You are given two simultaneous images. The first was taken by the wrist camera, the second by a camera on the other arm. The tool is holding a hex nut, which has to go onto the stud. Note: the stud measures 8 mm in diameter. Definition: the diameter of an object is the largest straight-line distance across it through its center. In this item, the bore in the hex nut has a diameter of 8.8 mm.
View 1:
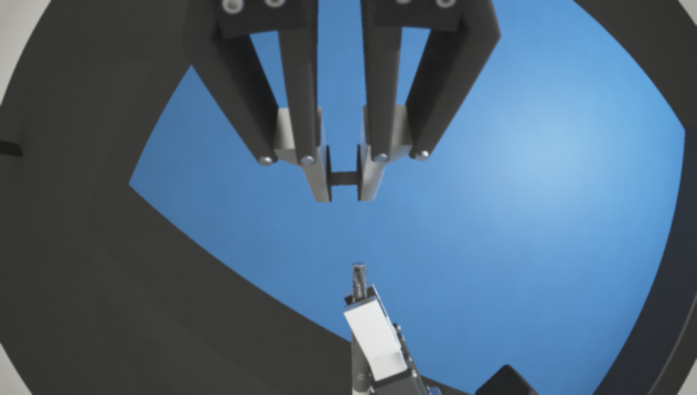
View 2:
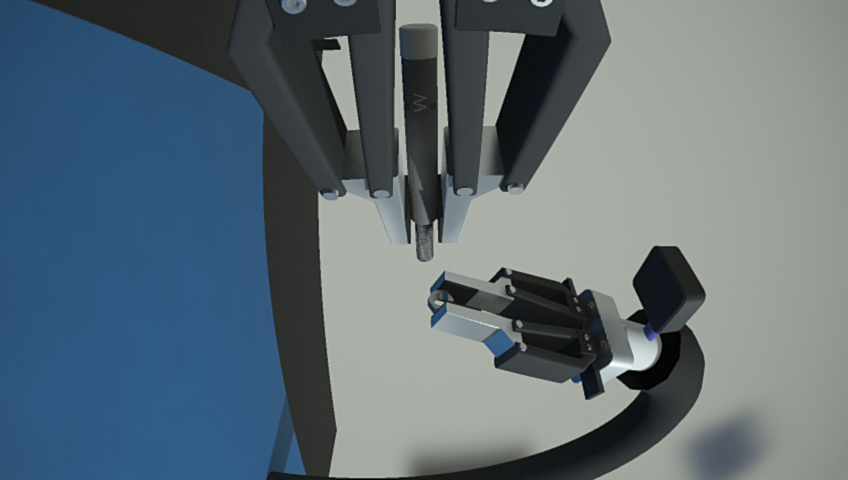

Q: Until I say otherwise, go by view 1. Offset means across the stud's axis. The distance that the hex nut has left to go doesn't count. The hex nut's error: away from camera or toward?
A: Toward the camera.
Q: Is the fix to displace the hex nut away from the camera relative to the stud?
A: Yes
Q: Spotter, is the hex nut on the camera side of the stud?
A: Yes
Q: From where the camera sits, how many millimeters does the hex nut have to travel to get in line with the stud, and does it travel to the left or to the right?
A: 6.5 mm, to the right
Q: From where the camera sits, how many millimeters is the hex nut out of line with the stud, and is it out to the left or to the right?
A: 6.5 mm, to the left
